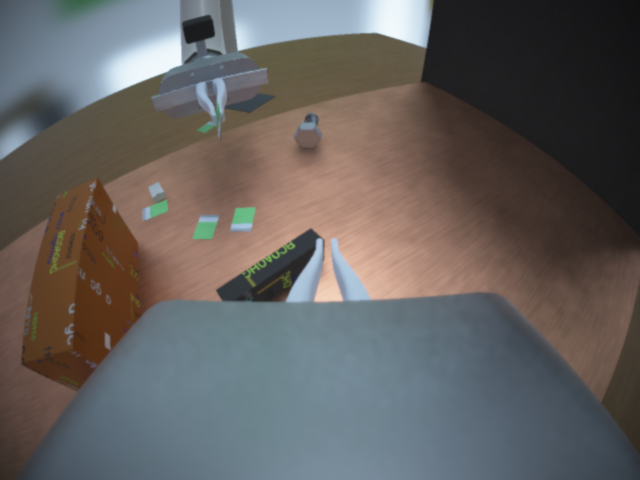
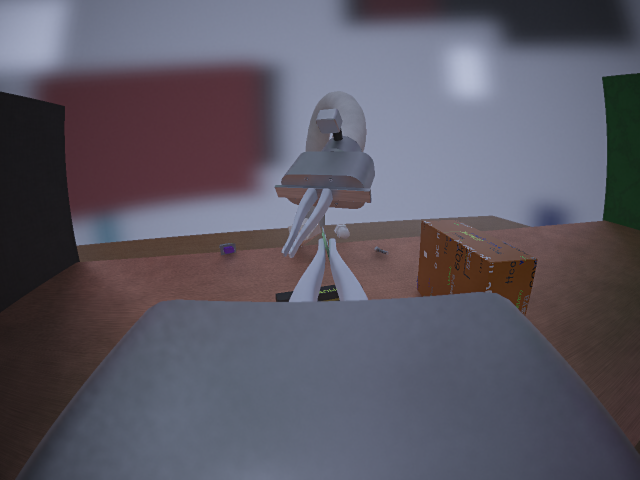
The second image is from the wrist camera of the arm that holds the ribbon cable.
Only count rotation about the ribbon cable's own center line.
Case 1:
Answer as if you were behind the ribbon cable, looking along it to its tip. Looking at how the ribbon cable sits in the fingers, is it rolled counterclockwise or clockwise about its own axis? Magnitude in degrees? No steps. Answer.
counterclockwise, 15°
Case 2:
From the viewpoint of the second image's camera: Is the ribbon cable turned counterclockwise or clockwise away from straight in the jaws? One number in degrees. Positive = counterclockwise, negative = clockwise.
+15
